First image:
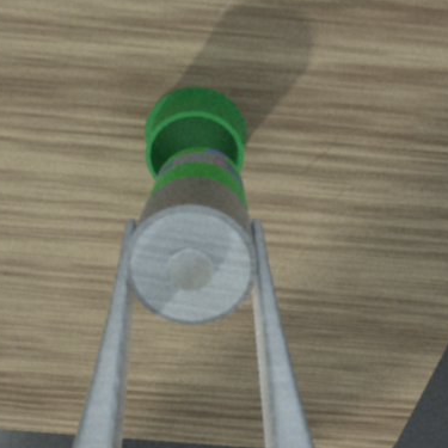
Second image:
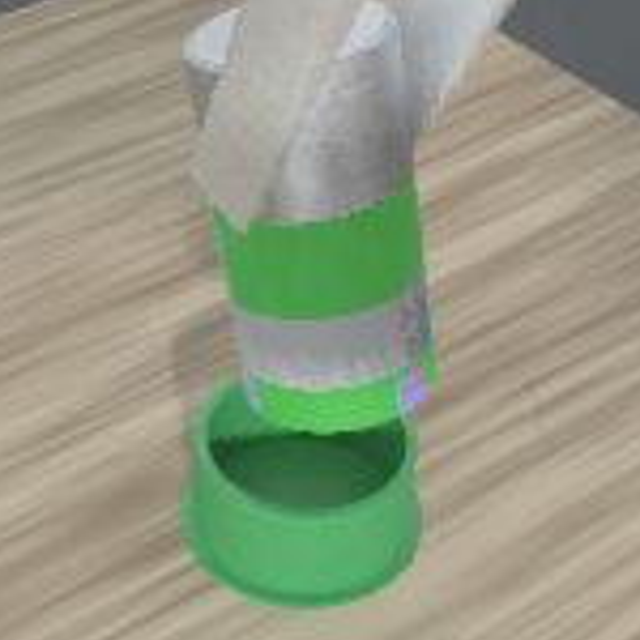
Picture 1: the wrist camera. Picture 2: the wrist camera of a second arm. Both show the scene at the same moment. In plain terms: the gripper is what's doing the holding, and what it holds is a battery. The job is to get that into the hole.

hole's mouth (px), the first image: (194, 157)
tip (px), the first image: (199, 189)
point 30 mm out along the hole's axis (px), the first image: (191, 211)
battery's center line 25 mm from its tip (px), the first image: (195, 220)
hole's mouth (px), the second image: (306, 436)
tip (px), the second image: (341, 378)
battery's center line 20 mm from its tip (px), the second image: (321, 248)
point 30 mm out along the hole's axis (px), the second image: (317, 267)
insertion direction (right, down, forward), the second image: [-0.01, 0.78, 0.63]
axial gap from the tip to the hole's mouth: 12.5 mm
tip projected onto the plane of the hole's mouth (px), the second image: (336, 445)
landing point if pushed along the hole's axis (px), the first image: (200, 168)

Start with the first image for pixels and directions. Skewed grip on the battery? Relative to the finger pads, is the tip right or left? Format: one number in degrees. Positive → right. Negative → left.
3

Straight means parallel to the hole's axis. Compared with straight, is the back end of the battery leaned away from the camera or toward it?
Toward the camera

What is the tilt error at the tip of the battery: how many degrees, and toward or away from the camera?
14° away from the camera

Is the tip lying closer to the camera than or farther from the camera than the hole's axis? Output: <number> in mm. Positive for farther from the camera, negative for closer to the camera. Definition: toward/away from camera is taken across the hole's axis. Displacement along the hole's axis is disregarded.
4.0

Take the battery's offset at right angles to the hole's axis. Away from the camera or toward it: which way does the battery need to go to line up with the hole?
toward

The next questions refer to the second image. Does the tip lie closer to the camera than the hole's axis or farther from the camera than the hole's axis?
closer

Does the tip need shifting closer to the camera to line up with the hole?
no
